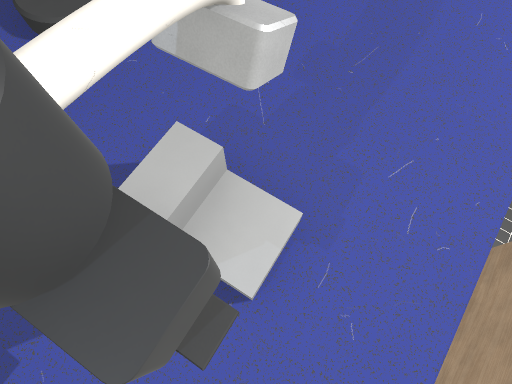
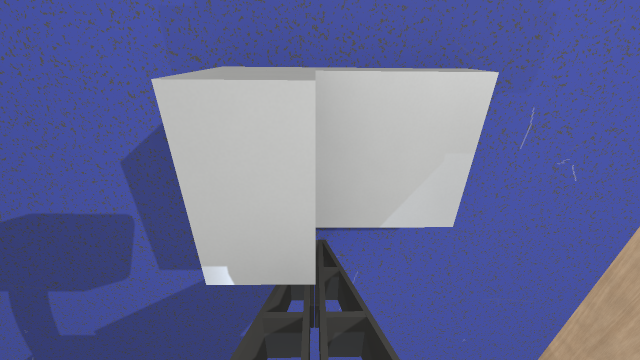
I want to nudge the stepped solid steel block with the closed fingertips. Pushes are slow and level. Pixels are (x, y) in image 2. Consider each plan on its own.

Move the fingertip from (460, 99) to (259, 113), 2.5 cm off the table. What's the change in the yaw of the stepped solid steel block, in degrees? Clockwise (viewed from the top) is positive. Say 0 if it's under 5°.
-23

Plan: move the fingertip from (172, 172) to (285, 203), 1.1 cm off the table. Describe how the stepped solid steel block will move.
It slides, and turns counterclockwise by about 20° (seen from above).

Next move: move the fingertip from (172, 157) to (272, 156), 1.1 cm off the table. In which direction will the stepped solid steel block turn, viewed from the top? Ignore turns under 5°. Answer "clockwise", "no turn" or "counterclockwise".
no turn

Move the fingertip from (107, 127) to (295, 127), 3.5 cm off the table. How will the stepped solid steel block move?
It slides, and turns clockwise by about 15° (seen from above).

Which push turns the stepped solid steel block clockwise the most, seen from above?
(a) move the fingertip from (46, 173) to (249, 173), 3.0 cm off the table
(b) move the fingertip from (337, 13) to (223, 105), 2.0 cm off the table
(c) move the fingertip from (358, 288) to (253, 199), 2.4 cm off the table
(c)

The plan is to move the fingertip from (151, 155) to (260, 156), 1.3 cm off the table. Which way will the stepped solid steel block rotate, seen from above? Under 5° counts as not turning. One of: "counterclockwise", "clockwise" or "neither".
neither

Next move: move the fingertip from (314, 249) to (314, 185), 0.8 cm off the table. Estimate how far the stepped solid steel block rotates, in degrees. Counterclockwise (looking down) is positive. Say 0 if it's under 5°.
0

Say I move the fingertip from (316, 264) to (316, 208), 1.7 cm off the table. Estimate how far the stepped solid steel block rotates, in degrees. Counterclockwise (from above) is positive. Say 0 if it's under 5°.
0

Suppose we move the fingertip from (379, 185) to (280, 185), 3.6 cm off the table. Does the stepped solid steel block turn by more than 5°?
No
